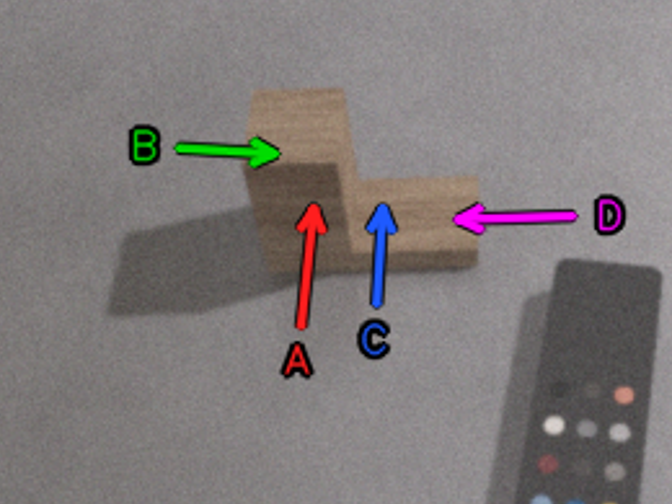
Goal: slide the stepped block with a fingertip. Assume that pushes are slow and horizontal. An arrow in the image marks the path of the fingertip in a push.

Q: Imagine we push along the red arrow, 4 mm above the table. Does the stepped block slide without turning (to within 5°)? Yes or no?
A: No

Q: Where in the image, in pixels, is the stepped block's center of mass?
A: (327, 189)

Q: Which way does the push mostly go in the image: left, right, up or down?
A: up

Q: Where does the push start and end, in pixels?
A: From (301, 325) to (313, 208)
